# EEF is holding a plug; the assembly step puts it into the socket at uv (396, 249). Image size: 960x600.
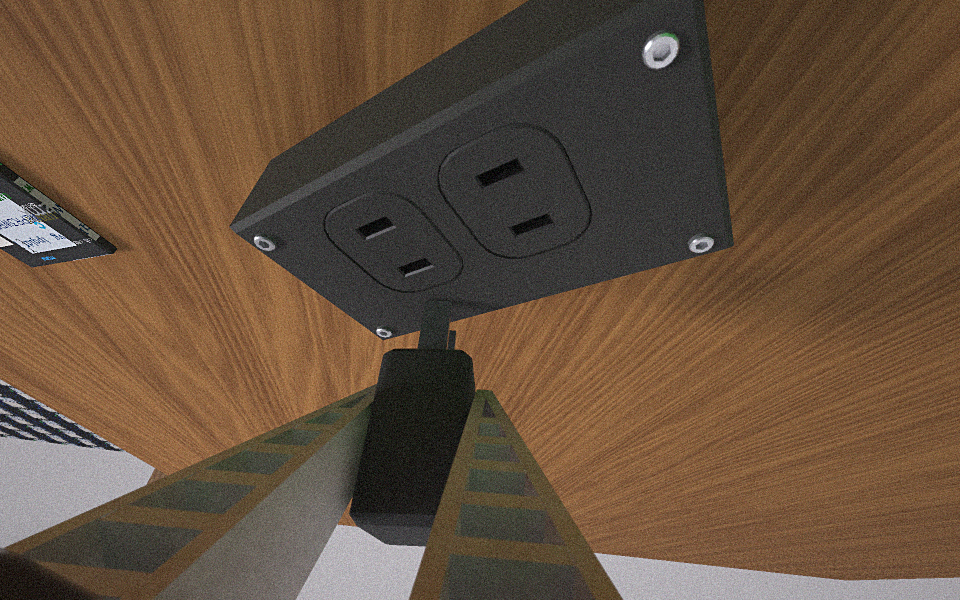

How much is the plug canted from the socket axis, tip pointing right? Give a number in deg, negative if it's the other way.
-1

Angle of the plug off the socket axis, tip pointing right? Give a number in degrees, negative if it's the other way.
-1

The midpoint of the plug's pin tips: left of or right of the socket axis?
right

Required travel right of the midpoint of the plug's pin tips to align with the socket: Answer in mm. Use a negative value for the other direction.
-12.9

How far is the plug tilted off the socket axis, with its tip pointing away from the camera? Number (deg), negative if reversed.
1

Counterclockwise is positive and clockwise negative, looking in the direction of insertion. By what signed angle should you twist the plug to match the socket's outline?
+28°

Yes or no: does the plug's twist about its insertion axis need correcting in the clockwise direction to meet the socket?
No

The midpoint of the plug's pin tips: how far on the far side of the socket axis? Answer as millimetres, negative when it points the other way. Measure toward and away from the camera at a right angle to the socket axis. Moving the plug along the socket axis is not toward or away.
20.9

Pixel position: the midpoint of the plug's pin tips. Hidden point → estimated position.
(441, 316)

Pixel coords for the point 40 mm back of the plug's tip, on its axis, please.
(420, 489)

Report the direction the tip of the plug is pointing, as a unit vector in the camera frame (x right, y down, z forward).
[0.04, -0.79, 0.61]

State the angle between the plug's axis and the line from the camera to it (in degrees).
55°

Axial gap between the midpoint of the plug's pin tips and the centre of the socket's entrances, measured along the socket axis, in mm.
0.3 mm

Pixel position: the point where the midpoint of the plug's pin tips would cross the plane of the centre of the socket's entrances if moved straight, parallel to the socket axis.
(442, 315)
